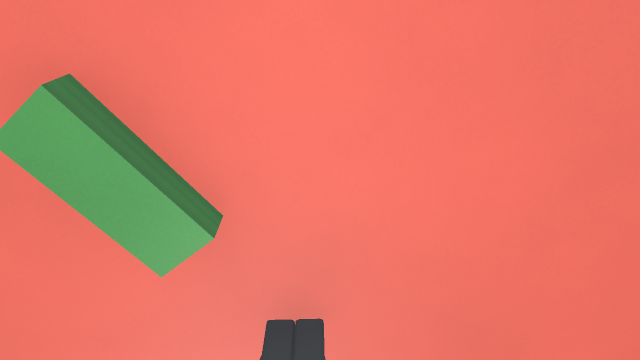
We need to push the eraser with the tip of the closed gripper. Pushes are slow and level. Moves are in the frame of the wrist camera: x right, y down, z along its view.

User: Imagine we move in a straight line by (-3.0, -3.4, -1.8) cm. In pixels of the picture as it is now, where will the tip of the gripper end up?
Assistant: (178, 226)

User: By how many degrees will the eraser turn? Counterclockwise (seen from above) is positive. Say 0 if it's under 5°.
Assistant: 0
